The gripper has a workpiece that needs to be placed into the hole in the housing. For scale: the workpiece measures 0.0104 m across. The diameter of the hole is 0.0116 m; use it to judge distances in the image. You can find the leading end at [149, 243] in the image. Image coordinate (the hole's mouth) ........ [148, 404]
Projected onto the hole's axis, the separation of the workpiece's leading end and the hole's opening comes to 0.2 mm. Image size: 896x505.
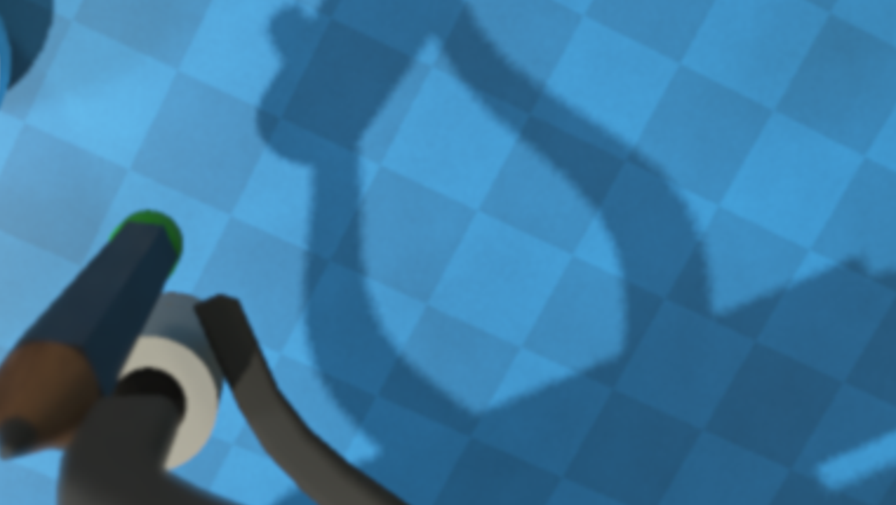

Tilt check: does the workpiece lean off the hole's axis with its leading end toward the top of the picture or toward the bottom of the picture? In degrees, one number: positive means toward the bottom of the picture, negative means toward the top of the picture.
0.4
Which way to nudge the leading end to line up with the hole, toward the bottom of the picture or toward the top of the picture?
Down
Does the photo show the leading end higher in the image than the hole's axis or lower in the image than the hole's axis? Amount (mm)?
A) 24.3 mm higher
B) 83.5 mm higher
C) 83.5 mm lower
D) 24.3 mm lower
A
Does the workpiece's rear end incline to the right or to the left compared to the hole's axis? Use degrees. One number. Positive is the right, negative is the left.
0.8
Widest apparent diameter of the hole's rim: 77 px
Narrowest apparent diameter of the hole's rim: 76 px
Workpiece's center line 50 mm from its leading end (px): [117, 289]
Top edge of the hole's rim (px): [148, 366]
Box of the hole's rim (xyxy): [109, 366, 187, 442]
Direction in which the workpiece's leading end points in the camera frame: [-0.03, -0.07, 1.00]
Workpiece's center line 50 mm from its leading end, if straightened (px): [111, 292]
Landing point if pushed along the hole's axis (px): [149, 243]
